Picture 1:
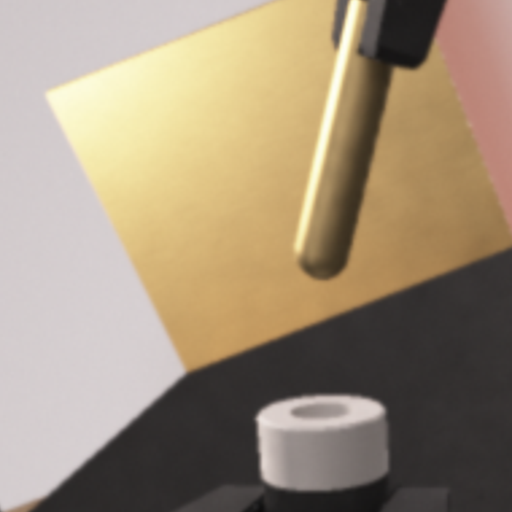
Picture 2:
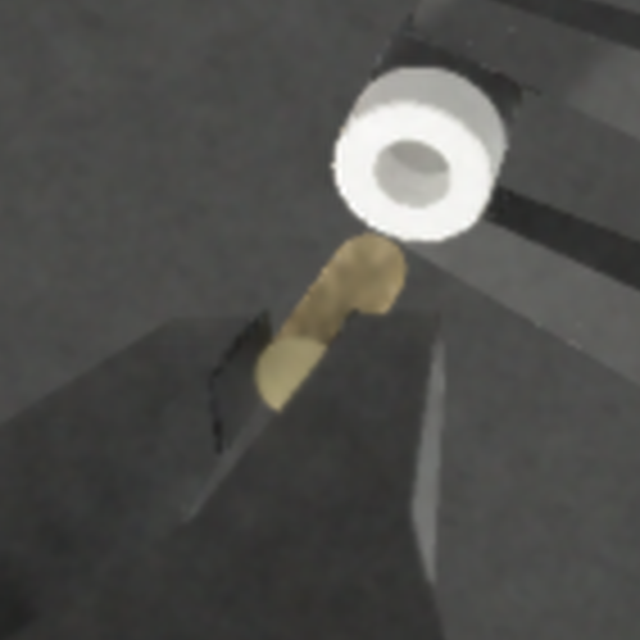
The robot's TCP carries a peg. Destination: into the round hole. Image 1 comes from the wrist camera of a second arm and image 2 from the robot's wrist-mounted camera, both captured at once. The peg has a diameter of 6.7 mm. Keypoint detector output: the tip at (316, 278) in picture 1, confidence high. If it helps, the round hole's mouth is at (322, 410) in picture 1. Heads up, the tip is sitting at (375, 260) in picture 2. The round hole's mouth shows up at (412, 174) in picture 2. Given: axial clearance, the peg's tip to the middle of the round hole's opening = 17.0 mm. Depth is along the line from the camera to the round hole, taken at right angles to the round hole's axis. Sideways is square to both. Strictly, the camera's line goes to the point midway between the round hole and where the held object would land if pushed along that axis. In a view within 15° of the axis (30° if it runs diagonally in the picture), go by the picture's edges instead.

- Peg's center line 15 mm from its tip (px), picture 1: (344, 159)
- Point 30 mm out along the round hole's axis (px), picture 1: (306, 171)
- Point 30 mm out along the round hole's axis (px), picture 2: (344, 340)
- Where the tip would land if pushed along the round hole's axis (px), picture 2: (412, 171)
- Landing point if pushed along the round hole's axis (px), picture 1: (324, 410)
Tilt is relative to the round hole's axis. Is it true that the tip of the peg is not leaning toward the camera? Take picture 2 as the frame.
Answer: Yes
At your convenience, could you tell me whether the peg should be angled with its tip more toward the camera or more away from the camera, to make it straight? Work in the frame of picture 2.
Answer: Toward
